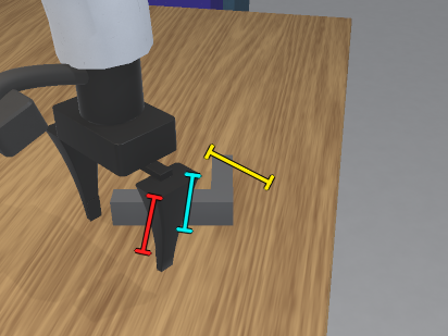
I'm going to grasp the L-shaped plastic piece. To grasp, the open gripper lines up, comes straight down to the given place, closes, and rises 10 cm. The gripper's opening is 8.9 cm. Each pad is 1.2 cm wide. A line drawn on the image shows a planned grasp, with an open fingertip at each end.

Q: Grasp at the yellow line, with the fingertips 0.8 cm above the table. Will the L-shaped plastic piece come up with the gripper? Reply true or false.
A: false
